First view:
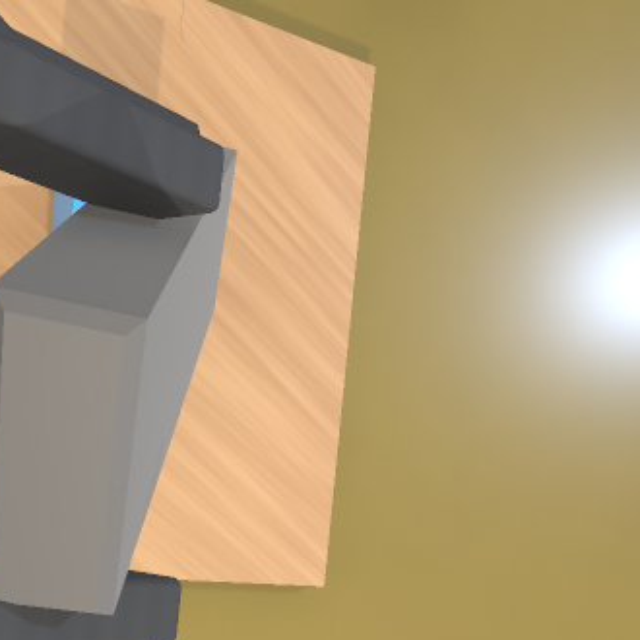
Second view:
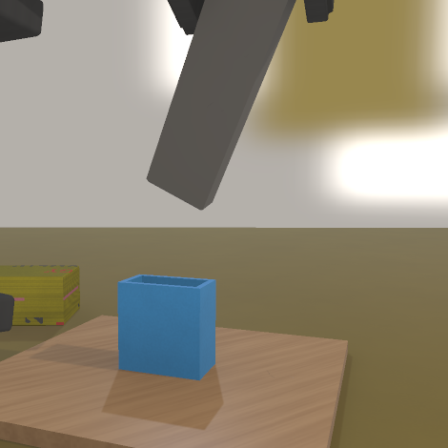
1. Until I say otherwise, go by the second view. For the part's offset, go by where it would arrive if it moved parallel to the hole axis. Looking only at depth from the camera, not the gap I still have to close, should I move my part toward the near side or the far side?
Toward the near side.
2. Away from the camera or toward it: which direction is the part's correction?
Toward the camera.
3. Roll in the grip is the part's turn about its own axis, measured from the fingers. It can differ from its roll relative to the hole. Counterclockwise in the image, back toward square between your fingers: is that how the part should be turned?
Yes
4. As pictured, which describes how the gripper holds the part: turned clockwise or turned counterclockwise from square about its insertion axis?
It's held turned clockwise from square.
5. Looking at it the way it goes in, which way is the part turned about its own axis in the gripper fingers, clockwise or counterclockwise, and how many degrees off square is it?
4° clockwise
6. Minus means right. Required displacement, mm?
4.0 mm
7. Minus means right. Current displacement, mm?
-4.0 mm
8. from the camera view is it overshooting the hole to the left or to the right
to the right
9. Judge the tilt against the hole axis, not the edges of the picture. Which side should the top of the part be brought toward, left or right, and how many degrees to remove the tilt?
Left, 18°
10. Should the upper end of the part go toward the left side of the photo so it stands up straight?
Yes
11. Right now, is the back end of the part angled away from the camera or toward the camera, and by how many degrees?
Toward the camera, 26 degrees
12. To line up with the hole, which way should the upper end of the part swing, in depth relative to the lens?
Away from the lens
